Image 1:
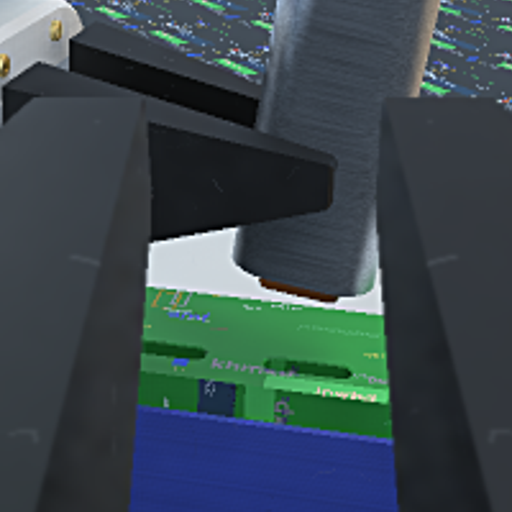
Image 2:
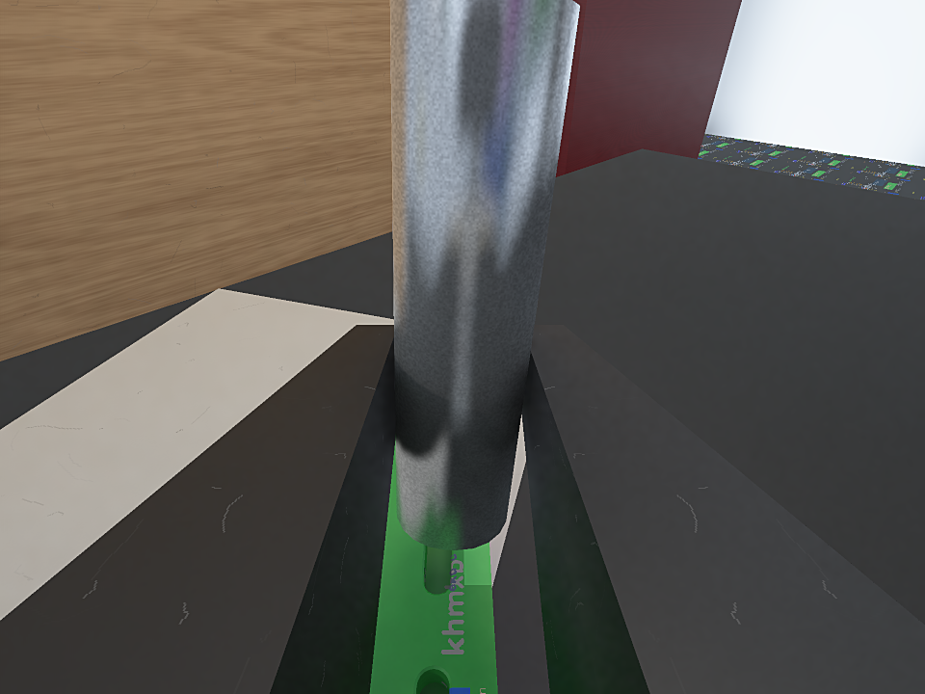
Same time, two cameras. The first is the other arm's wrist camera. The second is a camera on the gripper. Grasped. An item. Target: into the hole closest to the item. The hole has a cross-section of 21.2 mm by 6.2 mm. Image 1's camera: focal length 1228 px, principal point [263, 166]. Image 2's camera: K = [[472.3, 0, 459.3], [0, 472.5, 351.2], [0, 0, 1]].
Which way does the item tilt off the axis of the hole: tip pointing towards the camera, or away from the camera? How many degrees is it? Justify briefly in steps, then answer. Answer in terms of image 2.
If it were straight, the item would be seen about 36° from end-on
It's seen about 44° from end-on
Its upper end leans 44 - 36 = 8° away from the camera, so its tip points towards the camera
Answer: Towards, 8 degrees
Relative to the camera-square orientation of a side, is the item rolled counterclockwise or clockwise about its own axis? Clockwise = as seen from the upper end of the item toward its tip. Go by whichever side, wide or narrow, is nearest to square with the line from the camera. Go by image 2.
Counterclockwise
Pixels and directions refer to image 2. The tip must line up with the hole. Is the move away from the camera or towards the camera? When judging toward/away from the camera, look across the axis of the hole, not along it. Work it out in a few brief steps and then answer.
Image 2: tip at [450, 503], hole at [438, 547]
Image 1: tip at [298, 292], hole at [307, 367]
Let g be the gap along the axis, d the offset away from image 2's camera, and s the offset to the right in image 2
s ≈ 2.9 mm
In image 2 it looks 8.0 mm out along the axis: 0.53 g + 0.85 d - 0.02 s = 8.0
In image 1 it looks 16.8 mm out along the axis: 0.88 g - 0.02 d - 0.48 s = 16.8
Solving: g = 20.6 mm, d = -3.4 mm
Answer: Away
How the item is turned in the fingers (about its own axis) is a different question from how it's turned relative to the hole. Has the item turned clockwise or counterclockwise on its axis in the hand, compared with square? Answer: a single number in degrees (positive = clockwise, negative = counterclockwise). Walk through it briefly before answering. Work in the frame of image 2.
Across its tip, its midline runs from [441, 503] to [459, 504]
Square in the fingers, that would run from [441, 503] to [459, 504]
So it's rolled about 0°
Answer: 0
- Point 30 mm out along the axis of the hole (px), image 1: [316, 251]
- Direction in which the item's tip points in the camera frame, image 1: [-0.17, 0.90, 0.40]
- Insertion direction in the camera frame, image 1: [-0.05, 0.94, 0.33]
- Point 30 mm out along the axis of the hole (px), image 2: [434, 460]
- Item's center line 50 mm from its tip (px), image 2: [465, 264]
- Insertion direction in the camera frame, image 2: [0.00, 0.81, 0.58]
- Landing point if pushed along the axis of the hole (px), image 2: [451, 560]
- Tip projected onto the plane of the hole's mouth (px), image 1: [293, 372]
